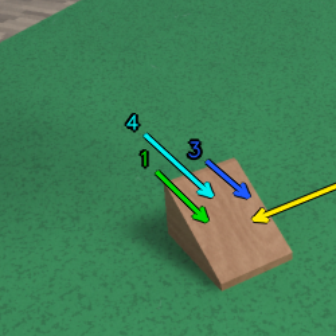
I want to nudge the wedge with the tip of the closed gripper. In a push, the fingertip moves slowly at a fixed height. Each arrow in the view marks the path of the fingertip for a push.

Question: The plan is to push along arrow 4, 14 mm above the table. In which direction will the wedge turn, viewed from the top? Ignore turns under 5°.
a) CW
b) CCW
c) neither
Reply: c
